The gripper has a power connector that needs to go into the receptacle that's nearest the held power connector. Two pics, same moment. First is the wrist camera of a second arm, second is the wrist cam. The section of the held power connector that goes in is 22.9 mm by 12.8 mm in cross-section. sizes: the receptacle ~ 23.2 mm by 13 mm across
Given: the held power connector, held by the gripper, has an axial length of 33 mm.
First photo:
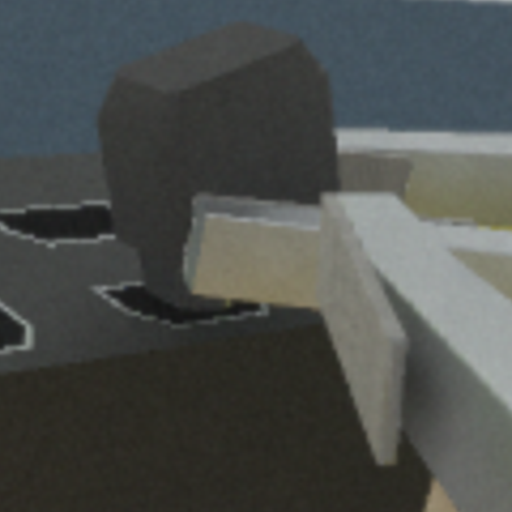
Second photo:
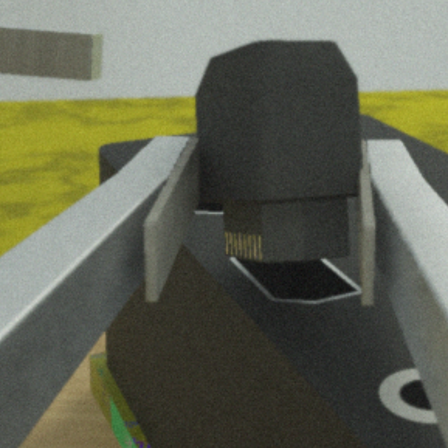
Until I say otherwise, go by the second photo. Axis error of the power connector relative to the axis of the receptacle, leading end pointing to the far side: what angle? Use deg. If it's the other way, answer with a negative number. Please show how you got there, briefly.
If it were straight, the power connector would be seen about 66° from end-on
It's seen about 85° from end-on
Its back end leans 85 - 66 = 19° to the far side, so its leading end points to the near side
Answer: -19
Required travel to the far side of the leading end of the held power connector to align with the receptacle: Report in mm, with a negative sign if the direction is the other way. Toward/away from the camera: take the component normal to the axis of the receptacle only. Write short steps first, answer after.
The second photo: leading end at (280, 255), receptacle at (290, 270)
The first photo: leading end at (236, 274), receptacle at (191, 299)
Let g be the gap along the axis, d the offset away from the second photo's camera, and s the offset to the right in the second photo
s ≈ -1.5 mm
In the second photo it looks 2.3 mm out along the axis: 0.91 g + 0.42 d = 2.3
In the first photo it looks 5.6 mm across the axis (right is positive): -0.95 d - 0.3 s = 5.6
Solving: g = 5.0 mm, d = -5.4 mm
Answer: 5.4
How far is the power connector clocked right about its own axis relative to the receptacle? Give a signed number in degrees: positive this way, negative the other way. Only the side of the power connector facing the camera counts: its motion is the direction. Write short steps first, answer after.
Across its leading end, its midline runs from (243, 259) to (316, 252)
Matched to the receptacle, that would run from (243, 259) to (316, 252)
So it's rolled about 0°
Answer: 0
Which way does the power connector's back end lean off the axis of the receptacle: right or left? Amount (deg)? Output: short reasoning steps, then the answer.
Leading end at (280, 255)
30 mm back along its center line: (271, 68)
If it were straight, that would be at (282, 71)
The difference has a component of 11.8 px left
At about 6.38 px/mm, that's 11.8 / 6.38 = 1.8 mm
Its back end leans asin(1.8 / 30) = 3° that way, so its leading end points right
Answer: 3° left
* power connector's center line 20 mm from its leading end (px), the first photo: (220, 144)
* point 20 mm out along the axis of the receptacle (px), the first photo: (216, 166)
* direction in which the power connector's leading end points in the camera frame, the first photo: [0.15, 0.92, 0.35]
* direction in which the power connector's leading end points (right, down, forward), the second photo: [0.06, 0.99, -0.10]
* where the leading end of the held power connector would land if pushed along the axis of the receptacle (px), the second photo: (280, 285)
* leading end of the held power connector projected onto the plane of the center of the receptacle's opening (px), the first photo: (230, 306)
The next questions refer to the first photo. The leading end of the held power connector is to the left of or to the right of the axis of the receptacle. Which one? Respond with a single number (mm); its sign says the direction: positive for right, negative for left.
5.6
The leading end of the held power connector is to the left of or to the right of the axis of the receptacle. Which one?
right
